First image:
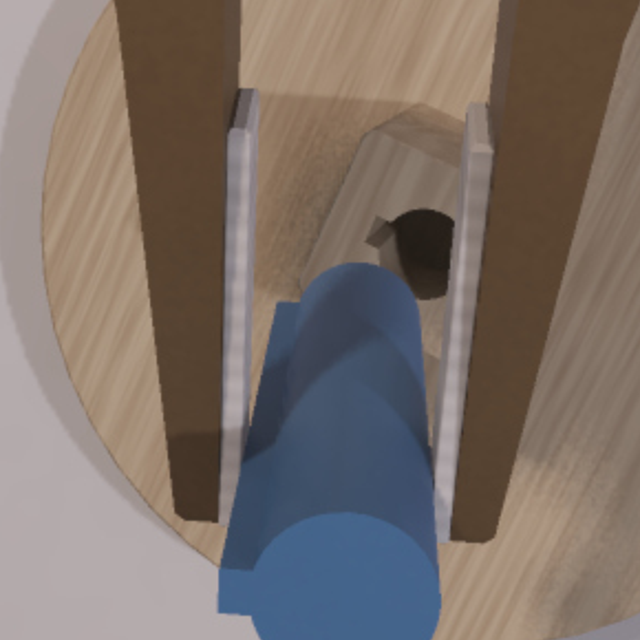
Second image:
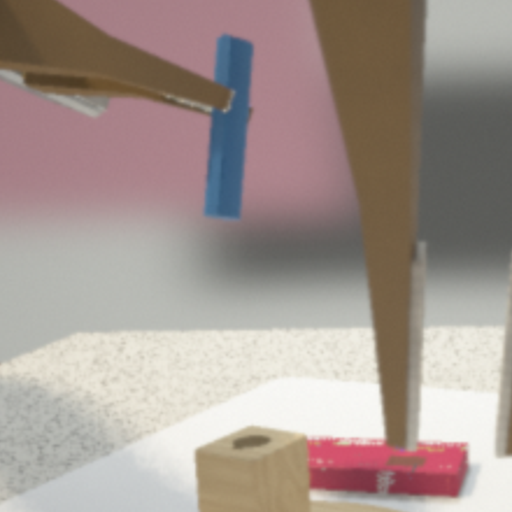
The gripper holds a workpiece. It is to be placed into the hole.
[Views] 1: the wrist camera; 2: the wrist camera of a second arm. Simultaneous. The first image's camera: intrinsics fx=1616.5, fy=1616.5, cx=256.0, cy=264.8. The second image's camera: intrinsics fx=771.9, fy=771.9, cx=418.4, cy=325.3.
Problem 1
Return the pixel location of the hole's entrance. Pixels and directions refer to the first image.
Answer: [424, 254]
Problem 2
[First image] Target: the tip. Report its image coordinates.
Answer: [357, 321]
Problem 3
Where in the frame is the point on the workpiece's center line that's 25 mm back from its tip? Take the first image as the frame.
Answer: [353, 417]
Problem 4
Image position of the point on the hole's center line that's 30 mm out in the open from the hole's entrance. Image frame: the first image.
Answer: [391, 296]
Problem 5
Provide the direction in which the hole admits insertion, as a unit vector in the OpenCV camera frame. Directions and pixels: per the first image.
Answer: [0.23, -0.17, 0.96]
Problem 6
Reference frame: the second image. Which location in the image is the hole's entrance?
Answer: [251, 441]
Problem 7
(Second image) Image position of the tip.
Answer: [222, 217]
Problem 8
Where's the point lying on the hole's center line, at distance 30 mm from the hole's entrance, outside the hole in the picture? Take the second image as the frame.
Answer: [246, 353]
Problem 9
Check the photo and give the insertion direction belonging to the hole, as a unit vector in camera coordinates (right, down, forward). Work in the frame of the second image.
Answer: [0.02, 0.98, 0.18]
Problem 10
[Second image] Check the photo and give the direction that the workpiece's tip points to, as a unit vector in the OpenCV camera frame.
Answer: [-0.08, 1.00, 0.03]
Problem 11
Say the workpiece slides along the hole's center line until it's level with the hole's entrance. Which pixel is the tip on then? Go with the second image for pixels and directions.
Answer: [236, 438]
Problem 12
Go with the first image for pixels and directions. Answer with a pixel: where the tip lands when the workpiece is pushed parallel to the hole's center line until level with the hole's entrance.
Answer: [449, 210]
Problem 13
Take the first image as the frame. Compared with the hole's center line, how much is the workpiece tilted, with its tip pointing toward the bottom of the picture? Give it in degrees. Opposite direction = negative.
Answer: -5.3
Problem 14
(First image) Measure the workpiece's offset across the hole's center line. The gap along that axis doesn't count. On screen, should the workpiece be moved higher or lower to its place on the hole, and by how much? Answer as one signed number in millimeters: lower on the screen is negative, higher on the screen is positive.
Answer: -6.3 mm
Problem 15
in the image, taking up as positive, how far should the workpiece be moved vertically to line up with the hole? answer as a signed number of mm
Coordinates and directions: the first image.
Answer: -6.3 mm
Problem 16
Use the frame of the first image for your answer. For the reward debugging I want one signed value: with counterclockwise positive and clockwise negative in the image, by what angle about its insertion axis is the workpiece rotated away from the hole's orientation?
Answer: 19.9°
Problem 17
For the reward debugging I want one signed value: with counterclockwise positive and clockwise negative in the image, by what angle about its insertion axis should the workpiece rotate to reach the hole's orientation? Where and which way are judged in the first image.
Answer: -19.9°
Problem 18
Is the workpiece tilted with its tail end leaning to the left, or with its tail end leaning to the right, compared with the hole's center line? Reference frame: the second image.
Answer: Right
